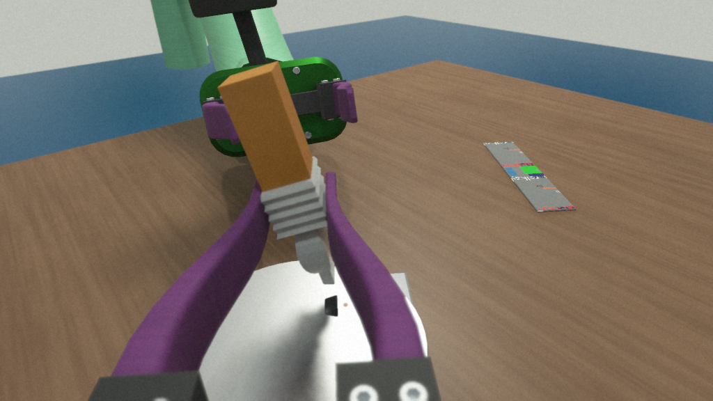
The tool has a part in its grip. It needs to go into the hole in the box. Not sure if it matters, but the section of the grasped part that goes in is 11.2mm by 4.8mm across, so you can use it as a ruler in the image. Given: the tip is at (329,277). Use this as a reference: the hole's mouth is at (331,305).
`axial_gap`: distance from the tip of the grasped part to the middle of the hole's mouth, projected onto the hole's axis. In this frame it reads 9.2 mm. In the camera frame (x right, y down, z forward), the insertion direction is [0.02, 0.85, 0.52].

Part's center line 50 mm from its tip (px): (281,156)
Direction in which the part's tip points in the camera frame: [0.27, 0.85, 0.45]
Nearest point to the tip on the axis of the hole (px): (330,287)
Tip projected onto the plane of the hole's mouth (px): (330,295)
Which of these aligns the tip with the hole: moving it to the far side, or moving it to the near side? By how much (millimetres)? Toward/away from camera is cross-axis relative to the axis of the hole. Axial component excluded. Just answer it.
Near side, 5.6 mm
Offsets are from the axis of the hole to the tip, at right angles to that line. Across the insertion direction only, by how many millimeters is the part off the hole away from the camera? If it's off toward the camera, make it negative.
+5.6 mm
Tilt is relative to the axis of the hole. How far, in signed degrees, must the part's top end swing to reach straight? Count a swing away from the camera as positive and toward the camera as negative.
-5°
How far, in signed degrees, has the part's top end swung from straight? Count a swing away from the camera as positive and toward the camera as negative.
+5°
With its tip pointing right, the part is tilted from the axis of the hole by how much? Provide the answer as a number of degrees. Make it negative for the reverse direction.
14
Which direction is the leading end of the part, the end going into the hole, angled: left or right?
right
